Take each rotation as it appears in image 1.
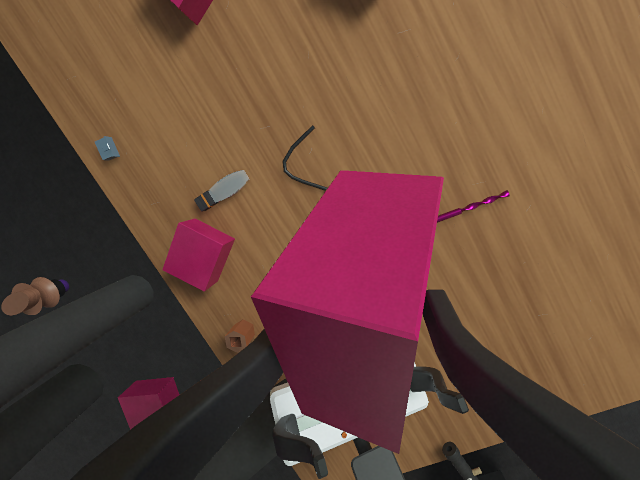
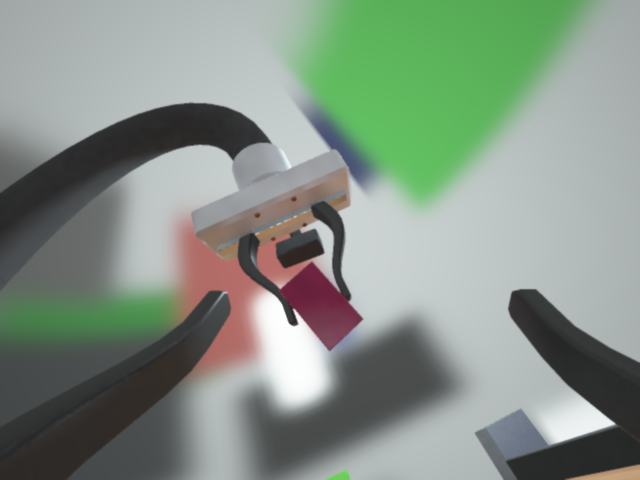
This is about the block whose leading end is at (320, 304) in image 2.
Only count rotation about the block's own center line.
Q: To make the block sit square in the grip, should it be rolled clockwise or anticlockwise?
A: Anticlockwise
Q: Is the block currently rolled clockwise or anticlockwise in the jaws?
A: Clockwise
